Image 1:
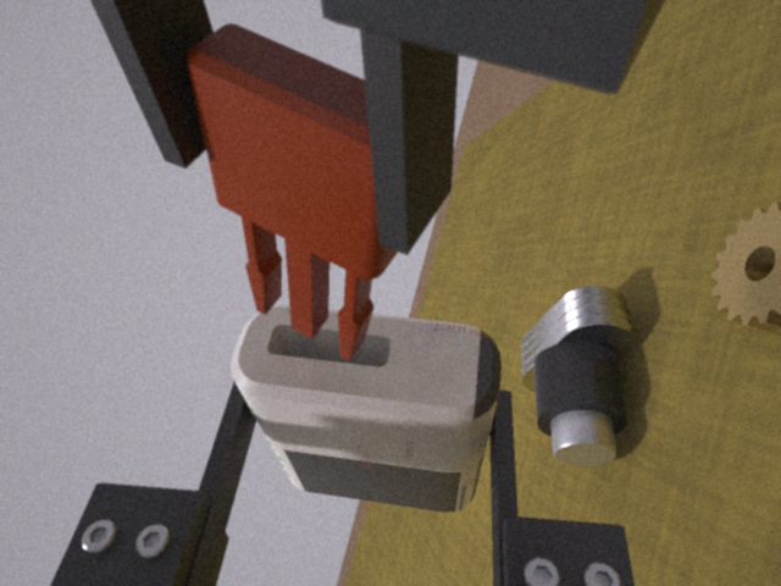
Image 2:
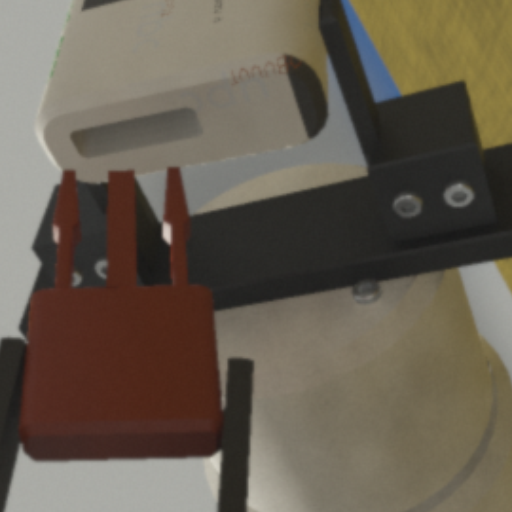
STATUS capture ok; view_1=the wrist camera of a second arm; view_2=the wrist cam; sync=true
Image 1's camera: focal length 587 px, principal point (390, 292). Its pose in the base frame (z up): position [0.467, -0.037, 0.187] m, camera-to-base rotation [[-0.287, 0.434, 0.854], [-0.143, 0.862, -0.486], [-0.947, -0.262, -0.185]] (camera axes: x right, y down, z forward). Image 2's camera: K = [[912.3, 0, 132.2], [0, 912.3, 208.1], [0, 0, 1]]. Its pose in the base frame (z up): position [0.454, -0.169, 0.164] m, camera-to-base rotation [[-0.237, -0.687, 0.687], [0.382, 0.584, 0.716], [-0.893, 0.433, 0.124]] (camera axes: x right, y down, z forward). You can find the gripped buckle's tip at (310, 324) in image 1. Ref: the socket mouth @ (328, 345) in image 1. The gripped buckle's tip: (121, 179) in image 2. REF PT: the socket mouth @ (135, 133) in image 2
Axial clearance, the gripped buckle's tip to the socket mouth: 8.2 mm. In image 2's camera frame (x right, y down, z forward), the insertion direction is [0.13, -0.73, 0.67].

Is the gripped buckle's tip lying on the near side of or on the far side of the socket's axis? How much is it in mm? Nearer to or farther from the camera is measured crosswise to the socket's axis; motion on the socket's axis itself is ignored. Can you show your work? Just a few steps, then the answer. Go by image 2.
Image 2: tip at (121, 179), socket at (135, 133)
Image 1: tip at (310, 324), socket at (328, 345)
Let g be the gap along the axis, d the offset away from image 2's camera, and s the offset to the right in image 2
s ≈ -0.7 mm
In image 2 it looks 7.0 mm out along the axis: 0.68 g + 0.73 d = 7.0
In image 1 it looks 3.8 mm out along the axis: 0.53 g - 0.5 d - 0.69 s = 3.8
Solving: g = 8.1 mm, d = 2.0 mm
Answer: Far side, 2.0 mm
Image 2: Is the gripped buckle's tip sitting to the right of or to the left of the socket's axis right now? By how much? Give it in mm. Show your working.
Tip at (121, 179), socket at (135, 133)
Gap along the axis ≈ 8.2 mm
Pushed straight in, it lands at (129, 142)
Its miss has a component of 4.7 px left
Scale that way ≈ 6.54 px/mm
Offset = 4.7 / 6.54 = 0.7 mm
Answer: Left, 0.7 mm
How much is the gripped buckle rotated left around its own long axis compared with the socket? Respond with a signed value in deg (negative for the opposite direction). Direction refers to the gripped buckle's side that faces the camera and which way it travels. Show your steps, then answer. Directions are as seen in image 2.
Across its tip, its midline runs from (63, 181) to (180, 178)
Matched to the socket, that would run from (68, 195) to (176, 163)
So it's rolled about 20° right
Answer: -20
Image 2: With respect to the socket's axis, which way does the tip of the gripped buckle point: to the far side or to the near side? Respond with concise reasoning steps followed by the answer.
If it were straight, the gripped buckle would be seen about 46° from end-on
It's seen about 43° from end-on
Its rear end leans 46 - 43 = 3° to the near side, so its tip points to the far side
Answer: Far side
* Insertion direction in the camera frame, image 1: [0.04, 0.59, 0.81]
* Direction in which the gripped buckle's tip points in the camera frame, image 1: [-0.10, 0.56, 0.82]
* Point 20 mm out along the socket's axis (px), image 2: (117, 231)
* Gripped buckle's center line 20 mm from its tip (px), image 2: (122, 282)
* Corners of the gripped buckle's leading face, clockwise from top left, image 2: (62, 169), (180, 166), (179, 189), (64, 192)
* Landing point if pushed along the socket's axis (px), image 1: (317, 351)
